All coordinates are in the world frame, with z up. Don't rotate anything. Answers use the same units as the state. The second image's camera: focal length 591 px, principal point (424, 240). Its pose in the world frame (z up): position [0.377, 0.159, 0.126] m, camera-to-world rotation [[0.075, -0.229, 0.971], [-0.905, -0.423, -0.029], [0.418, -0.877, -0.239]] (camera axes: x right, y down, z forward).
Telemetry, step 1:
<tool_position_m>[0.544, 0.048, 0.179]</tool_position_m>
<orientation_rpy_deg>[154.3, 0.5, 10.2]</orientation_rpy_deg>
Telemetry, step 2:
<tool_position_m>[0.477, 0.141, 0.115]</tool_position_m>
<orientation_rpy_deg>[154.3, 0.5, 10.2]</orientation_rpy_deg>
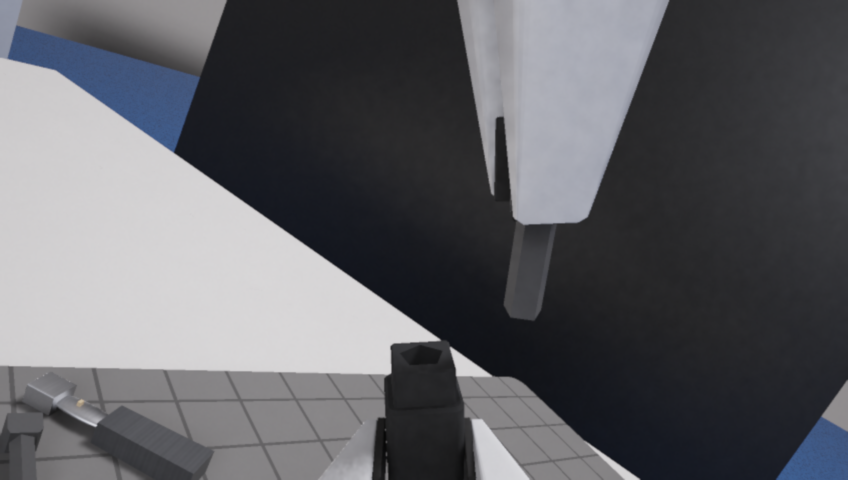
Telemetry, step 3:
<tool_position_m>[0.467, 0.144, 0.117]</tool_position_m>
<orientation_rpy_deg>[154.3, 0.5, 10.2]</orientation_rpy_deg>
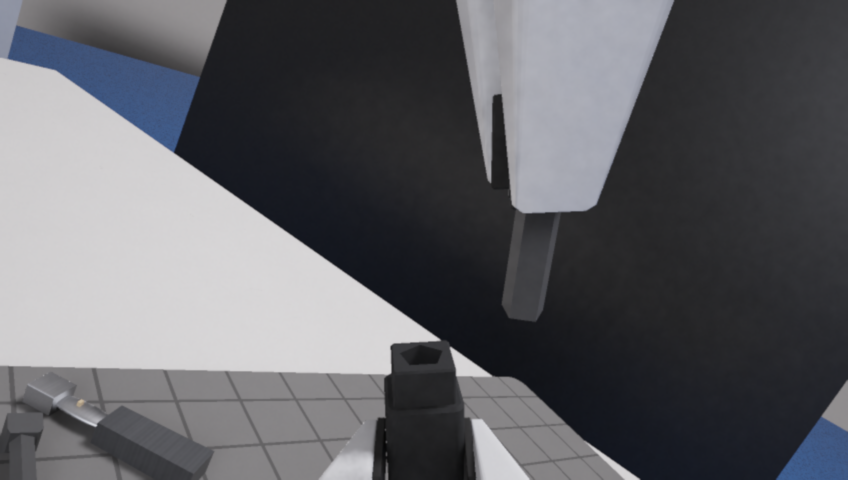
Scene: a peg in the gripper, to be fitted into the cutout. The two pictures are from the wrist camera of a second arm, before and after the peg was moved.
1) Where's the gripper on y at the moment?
0.144 m
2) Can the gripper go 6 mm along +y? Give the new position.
[0.467, 0.150, 0.117]
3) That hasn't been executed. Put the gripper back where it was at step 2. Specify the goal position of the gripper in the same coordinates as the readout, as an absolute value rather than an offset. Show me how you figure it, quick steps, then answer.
Now at [0.467, 0.144, 0.117]
Move by [0.010, -0.003, -0.002]
x: 0.467 + 0.010 = 0.477
y: 0.144 - 0.003 = 0.141
z: 0.117 - 0.002 = 0.115
Answer: [0.477, 0.141, 0.115]
